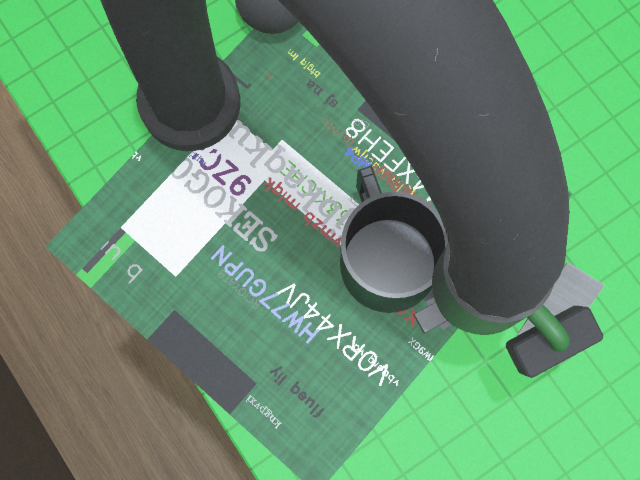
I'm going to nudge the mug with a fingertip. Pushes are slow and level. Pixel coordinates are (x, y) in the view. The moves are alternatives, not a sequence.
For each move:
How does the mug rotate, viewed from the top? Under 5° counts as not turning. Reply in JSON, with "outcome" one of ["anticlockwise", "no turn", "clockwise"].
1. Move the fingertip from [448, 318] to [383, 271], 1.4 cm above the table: {"outcome": "clockwise"}
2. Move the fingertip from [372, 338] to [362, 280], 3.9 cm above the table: {"outcome": "clockwise"}
